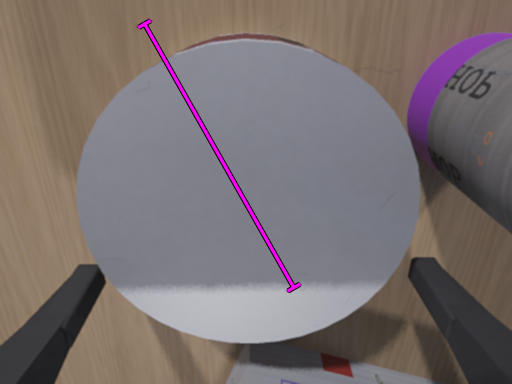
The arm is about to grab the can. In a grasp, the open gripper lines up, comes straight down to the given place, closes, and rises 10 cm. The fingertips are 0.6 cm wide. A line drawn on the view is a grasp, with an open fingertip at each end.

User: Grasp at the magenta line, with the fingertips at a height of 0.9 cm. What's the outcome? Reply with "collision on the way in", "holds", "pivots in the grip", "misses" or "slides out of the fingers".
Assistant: holds
